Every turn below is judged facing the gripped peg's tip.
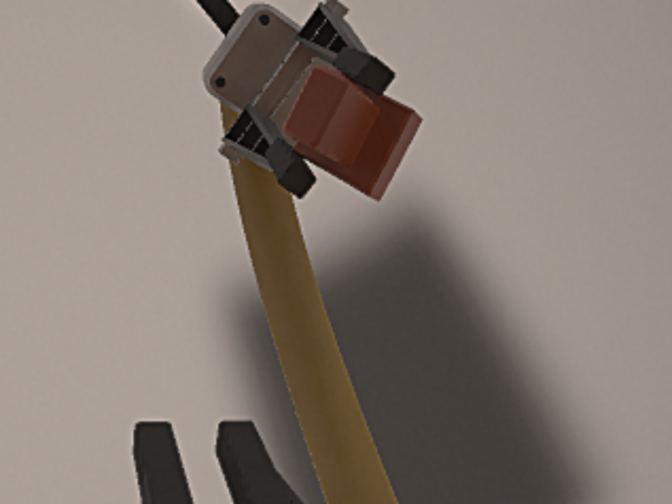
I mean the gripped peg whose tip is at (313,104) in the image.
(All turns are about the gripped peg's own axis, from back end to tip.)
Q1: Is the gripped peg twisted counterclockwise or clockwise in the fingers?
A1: Counterclockwise

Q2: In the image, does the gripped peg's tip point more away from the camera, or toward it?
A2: Toward
